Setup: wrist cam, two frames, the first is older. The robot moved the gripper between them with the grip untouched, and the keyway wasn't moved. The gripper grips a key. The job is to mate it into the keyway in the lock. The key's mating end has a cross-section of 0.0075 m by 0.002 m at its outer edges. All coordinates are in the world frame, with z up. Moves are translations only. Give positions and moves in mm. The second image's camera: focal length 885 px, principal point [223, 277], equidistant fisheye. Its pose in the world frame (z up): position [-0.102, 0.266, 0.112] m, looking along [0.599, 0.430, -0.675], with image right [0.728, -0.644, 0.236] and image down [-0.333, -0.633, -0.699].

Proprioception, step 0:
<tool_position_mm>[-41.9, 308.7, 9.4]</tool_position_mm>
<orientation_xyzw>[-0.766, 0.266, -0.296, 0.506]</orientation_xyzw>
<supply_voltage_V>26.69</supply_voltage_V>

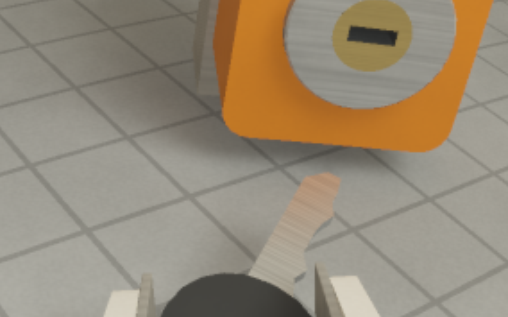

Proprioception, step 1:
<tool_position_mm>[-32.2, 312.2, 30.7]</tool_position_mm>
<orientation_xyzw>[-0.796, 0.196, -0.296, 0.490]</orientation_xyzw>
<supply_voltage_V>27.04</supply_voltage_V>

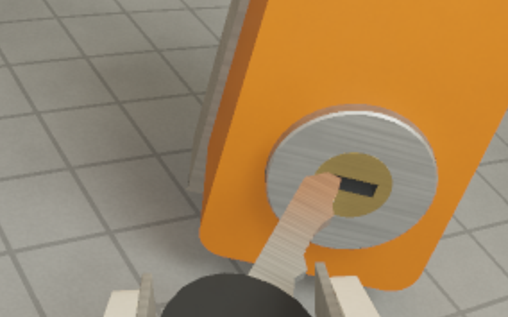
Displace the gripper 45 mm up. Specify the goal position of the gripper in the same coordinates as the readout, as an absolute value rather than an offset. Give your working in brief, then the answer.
Now at [-32.2, 312.2, 30.7]
Move by [0.0, 0.0, 45.0]
x: -32.2 + 0.0 = -32.2
y: 312.2 + 0.0 = 312.2
z: 30.7 + 45.0 = 75.7
=> [-32.2, 312.2, 75.7]
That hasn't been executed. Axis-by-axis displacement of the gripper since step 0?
[9.7, 3.5, 21.3]
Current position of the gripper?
[-32.2, 312.2, 30.7]
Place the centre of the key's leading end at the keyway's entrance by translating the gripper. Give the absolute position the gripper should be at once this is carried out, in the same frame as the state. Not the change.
[-21.4, 314.6, 24.0]
